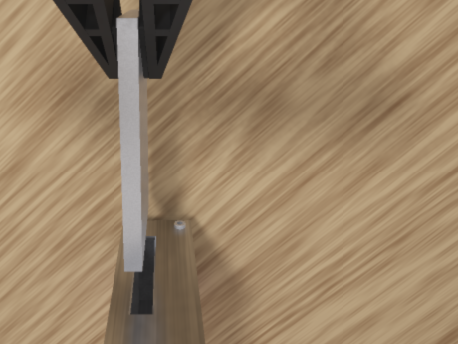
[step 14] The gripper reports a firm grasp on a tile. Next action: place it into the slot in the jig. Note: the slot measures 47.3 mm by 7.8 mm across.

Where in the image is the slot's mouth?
(144, 270)
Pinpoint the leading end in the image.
(138, 234)
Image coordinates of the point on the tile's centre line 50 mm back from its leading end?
(135, 111)
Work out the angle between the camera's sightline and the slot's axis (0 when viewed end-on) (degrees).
54°
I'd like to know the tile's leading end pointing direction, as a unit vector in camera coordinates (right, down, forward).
[0.00, 0.97, 0.25]
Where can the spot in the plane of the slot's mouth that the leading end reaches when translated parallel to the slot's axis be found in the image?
(139, 273)
